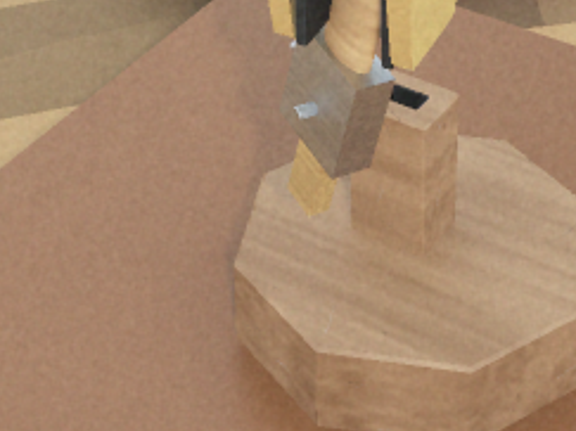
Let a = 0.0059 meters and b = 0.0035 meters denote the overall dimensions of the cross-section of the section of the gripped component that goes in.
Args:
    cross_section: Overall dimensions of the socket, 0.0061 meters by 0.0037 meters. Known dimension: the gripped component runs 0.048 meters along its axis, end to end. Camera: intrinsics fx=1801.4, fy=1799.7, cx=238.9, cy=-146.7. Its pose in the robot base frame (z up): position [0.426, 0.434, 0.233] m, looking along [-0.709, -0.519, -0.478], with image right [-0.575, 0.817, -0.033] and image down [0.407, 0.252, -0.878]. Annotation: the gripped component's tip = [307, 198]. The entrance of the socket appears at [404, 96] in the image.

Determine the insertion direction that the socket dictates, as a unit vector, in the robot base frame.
[0.00, 0.00, -1.00]
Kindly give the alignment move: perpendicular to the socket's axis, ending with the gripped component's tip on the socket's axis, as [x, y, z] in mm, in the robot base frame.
[-28.6, -1.4, 0.0]
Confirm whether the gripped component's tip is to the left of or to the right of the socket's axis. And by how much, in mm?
Left, 13.9 mm
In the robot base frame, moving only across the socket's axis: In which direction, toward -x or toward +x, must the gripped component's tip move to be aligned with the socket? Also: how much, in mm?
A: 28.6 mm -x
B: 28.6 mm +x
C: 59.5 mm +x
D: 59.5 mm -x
A
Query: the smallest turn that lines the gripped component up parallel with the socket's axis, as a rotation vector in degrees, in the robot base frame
[13, 0, 0]
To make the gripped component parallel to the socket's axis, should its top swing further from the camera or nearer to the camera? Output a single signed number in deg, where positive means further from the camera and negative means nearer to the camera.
+7
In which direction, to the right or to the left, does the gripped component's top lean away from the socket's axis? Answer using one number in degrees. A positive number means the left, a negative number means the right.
-11
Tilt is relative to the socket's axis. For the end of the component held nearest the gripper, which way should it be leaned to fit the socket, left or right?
left
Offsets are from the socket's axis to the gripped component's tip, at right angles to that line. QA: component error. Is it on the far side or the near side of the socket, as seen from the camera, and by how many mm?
Near side, 25.0 mm
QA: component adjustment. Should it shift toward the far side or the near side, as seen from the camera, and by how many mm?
Far side, 25.0 mm
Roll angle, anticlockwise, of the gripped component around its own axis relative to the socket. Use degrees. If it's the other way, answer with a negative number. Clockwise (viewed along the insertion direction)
-25
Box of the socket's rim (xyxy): [380, 83, 428, 109]
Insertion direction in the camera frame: [0.03, 0.88, 0.48]
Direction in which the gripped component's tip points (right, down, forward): [-0.16, 0.80, 0.58]
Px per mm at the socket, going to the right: 6.7
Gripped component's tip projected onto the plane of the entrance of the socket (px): [308, 203]
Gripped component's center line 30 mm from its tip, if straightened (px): [304, 17]
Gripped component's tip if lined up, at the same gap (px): [404, 91]
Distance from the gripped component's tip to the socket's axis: 28.6 mm
